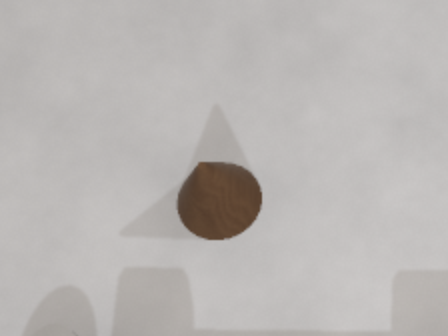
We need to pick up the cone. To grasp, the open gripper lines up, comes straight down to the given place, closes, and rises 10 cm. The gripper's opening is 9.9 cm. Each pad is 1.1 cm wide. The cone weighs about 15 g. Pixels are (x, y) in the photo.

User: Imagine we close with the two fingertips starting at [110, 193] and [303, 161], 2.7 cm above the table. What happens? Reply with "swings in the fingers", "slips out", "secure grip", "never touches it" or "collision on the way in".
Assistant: secure grip
